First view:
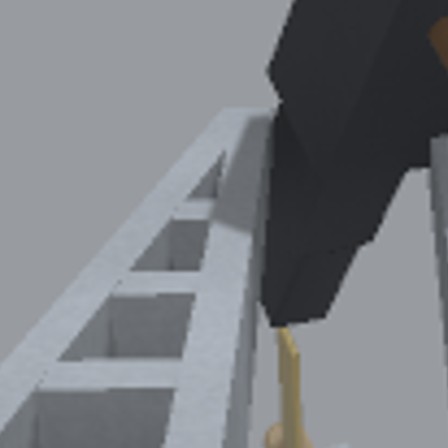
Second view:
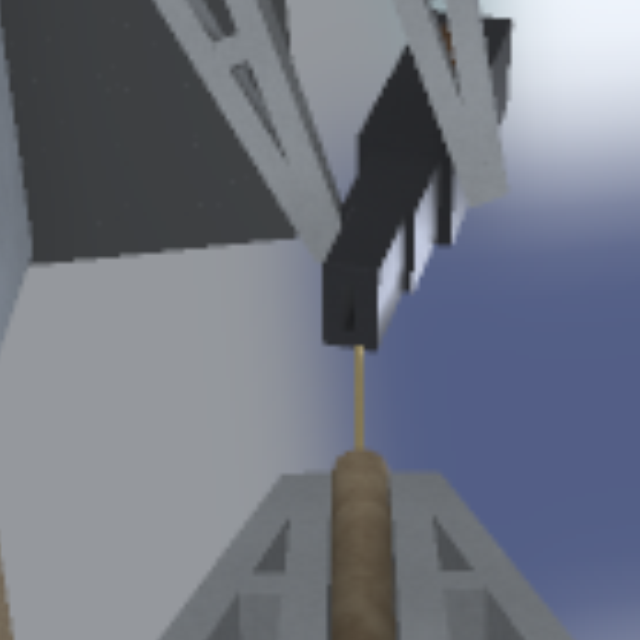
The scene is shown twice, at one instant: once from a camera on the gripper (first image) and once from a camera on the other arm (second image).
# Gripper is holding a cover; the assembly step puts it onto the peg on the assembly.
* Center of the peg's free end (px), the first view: (287, 335)
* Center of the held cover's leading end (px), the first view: (279, 280)
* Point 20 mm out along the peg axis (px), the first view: (281, 213)
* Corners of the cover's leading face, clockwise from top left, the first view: (232, 242), (287, 233), (327, 319), (270, 330)
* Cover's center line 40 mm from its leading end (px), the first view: (397, 10)
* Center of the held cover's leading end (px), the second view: (349, 309)
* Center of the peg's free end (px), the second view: (358, 367)
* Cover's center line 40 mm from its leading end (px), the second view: (431, 134)
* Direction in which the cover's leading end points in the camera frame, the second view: [-0.25, 0.54, -0.80]
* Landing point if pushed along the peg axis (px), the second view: (349, 359)
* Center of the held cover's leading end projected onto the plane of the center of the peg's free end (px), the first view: (282, 344)

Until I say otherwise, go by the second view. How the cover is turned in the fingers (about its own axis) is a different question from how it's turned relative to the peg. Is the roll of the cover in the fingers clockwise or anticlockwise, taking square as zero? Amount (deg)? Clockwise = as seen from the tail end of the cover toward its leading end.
Anticlockwise, 23 deg

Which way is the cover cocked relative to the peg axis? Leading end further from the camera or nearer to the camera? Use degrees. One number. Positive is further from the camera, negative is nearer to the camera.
7

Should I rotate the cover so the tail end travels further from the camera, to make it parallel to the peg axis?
Yes

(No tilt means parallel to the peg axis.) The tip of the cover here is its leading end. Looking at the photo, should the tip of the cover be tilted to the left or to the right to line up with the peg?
To the right.

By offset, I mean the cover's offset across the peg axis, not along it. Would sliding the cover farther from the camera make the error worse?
No

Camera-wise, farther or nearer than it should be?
Nearer

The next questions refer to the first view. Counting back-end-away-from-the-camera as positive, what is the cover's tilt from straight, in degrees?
-2 degrees

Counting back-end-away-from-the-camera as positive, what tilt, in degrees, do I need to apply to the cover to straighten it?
2 degrees
